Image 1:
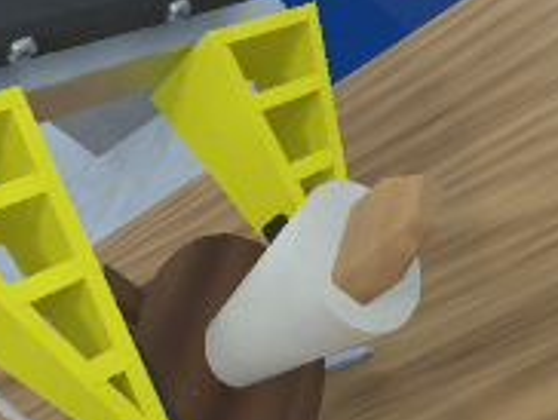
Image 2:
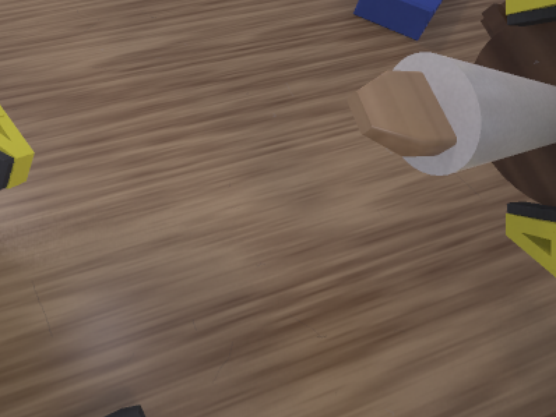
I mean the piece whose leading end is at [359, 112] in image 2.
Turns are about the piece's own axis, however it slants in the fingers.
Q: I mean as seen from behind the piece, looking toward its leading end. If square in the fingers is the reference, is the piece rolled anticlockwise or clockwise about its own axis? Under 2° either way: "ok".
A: clockwise

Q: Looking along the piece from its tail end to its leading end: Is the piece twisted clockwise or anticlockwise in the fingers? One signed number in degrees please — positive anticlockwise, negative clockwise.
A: -31

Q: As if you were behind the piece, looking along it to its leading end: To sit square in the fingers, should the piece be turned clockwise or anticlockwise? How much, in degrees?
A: anticlockwise, 31°

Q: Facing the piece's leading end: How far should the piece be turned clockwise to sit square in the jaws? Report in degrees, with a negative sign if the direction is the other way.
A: 31

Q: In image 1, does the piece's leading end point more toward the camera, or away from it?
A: toward

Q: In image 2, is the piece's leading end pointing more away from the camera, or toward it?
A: toward
